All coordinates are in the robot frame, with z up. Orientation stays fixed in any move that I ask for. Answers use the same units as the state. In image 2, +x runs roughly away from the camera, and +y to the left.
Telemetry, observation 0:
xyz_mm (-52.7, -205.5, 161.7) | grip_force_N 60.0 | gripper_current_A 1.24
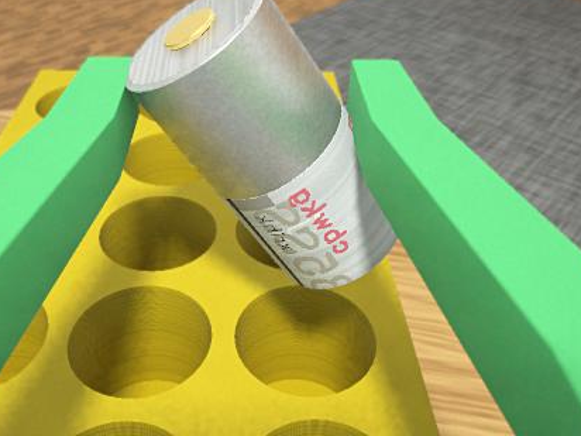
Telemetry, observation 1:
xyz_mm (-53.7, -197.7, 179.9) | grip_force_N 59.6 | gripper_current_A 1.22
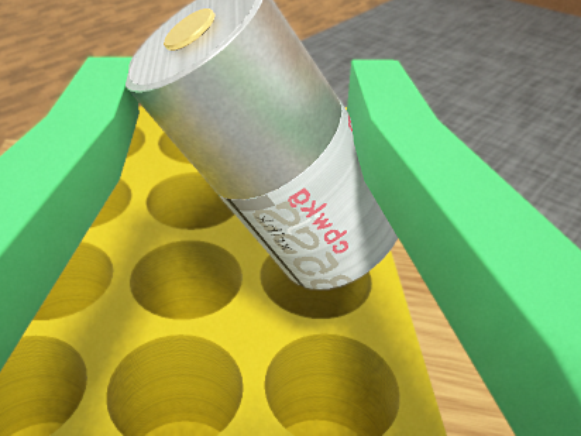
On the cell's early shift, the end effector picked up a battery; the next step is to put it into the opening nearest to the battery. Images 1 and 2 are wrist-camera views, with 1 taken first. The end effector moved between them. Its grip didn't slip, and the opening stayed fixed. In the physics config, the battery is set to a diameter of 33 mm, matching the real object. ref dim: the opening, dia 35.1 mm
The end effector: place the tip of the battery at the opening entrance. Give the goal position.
(-59.0, -198.9, 132.8)
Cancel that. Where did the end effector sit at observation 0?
(-52.7, -205.5, 161.7)
